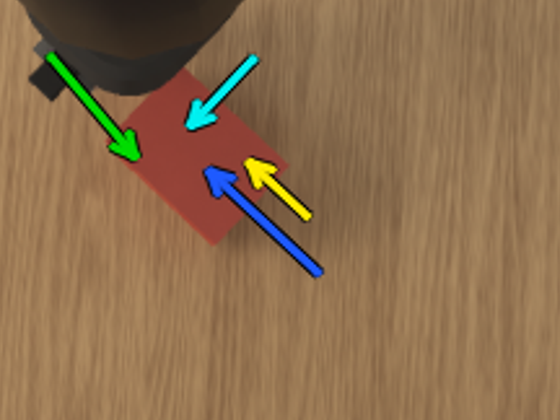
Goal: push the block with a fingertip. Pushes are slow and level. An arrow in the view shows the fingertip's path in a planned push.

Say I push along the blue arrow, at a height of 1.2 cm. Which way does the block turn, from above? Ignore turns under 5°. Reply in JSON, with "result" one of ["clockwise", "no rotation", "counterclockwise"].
{"result": "no rotation"}
